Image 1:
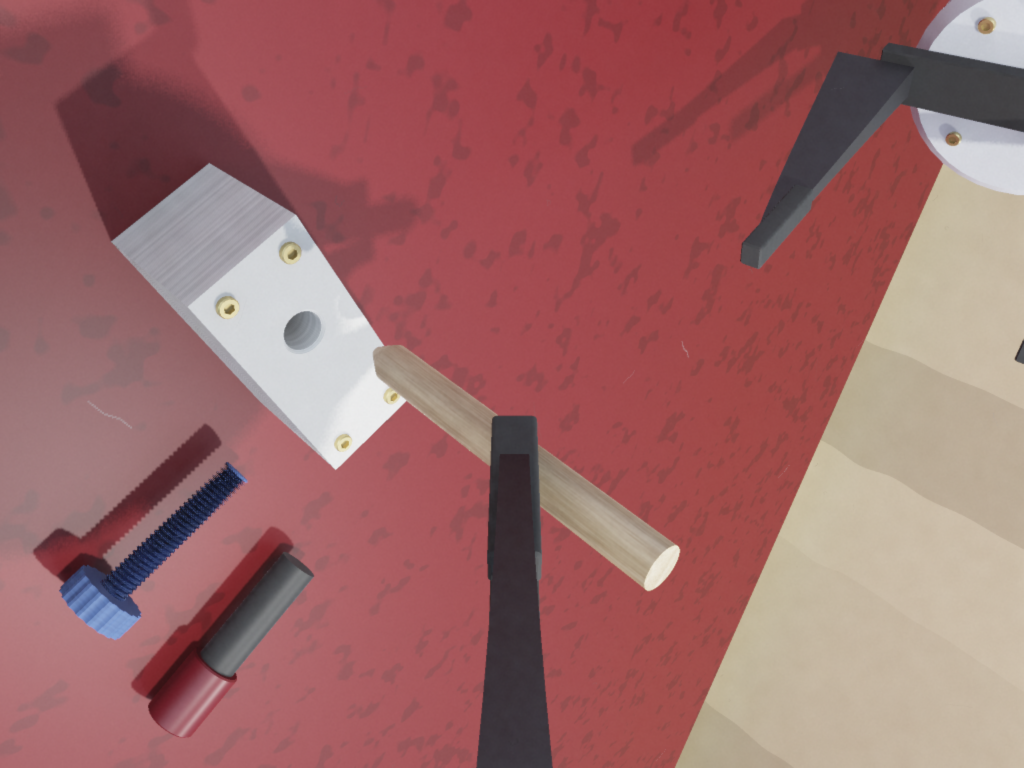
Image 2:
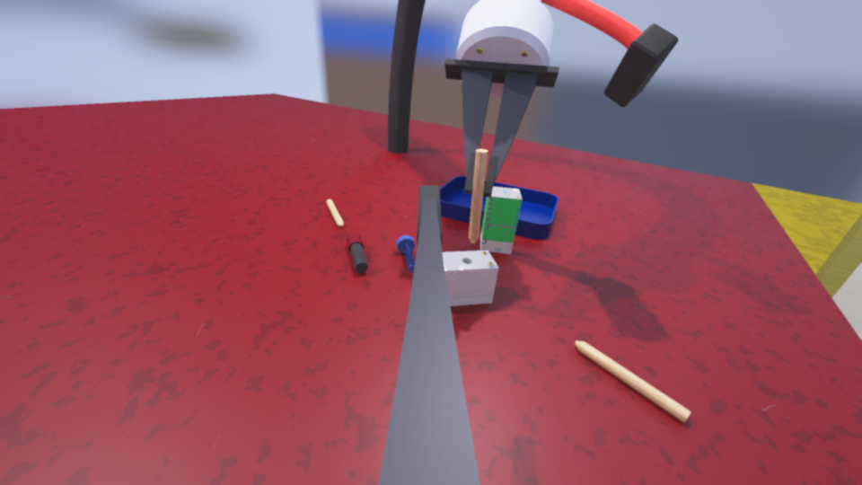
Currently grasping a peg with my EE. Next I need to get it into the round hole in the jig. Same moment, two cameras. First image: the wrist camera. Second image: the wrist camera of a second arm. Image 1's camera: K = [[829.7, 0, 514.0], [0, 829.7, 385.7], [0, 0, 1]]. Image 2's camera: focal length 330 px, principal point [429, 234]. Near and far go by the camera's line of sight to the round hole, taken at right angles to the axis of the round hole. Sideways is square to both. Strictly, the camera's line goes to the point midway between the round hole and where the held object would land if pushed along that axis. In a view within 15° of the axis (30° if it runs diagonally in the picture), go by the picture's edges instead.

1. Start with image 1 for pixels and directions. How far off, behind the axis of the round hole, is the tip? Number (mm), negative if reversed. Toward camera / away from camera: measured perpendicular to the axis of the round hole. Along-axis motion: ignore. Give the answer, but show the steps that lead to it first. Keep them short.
Image 1: tip at [377, 352], round hole at [304, 331]
Image 2: tip at [473, 242], round hole at [467, 260]
Let g be the gap along the axis, d the offset away from image 1's camera, and s the offset downward in image 1
s ≈ -5.5 mm
In image 1 it looks 13.8 mm out along the axis: 0.64 g + 0.77 d + 0.02 s = 13.8
In image 2 it looks 14.7 mm out along the axis: 0.84 g - 0.3 d + 0.44 s = 14.7
Solving: g = 20.7 mm, d = 0.9 mm
Answer: 0.9

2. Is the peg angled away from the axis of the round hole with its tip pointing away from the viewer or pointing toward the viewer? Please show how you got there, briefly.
If it were straight, the peg would be seen about 44° from end-on
It's seen about 46° from end-on
Its back end leans 46 - 44 = 2° away from the viewer, so its tip points toward the viewer
Answer: toward

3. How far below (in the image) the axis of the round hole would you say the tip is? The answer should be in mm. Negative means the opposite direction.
-5.5

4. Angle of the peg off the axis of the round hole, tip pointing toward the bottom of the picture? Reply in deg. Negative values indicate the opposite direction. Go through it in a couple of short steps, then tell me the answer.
Tip at [377, 352]
50 mm back along its center line: [551, 484]
If it were straight, that would be at [551, 475]
The difference has a component of 7.3 px toward the bottom of the picture
At about 6.0 px/mm, that's 7.3 / 6.0 = 1.2 mm
Its back end leans asin(1.2 / 50) = 1° that way, so its tip points toward the top of the picture
Answer: -1
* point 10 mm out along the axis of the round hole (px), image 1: [329, 350]
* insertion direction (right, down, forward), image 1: [-0.68, -0.43, 0.60]
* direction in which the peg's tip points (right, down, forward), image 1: [-0.68, -0.47, 0.57]
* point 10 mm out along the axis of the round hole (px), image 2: [469, 250]
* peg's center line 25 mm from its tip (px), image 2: [475, 214]
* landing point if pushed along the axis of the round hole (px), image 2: [469, 264]
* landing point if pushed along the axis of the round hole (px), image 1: [322, 313]
